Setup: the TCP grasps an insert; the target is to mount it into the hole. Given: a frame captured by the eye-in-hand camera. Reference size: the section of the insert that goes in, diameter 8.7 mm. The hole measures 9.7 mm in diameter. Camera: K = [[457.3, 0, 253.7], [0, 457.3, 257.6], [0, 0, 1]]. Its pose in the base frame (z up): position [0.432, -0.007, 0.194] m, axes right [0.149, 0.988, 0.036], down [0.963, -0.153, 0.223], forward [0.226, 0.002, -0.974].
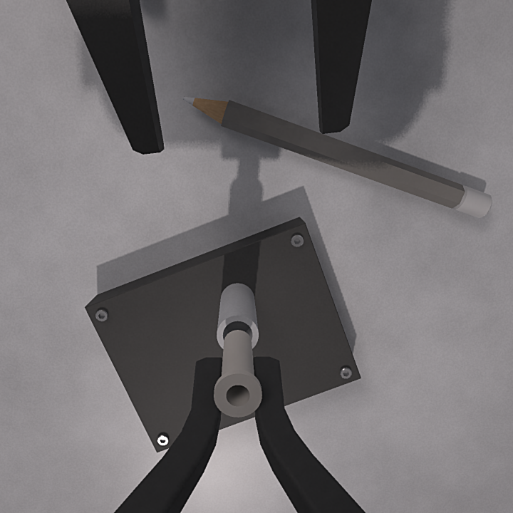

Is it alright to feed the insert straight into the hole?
Yes. It's lined up and straight, so guide it straight in.
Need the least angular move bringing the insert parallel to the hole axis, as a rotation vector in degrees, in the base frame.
[0, 0, 0]
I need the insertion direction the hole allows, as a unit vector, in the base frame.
[0.00, 0.00, -1.00]
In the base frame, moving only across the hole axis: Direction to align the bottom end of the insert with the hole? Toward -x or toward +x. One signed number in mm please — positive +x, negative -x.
0.0
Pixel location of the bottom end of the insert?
(237, 343)
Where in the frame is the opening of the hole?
(237, 335)
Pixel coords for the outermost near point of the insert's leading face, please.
(237, 330)
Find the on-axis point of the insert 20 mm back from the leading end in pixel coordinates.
(237, 373)
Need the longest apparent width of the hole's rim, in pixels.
30
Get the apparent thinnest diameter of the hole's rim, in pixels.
28
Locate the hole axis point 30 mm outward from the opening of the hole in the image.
(237, 379)
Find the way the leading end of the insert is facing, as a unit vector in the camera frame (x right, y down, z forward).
[-0.04, -0.22, 0.97]
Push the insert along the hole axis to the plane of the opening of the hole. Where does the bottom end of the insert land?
(237, 335)
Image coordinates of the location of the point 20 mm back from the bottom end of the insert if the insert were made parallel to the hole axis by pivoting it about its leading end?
(237, 373)
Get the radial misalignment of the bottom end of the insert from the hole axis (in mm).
0.0
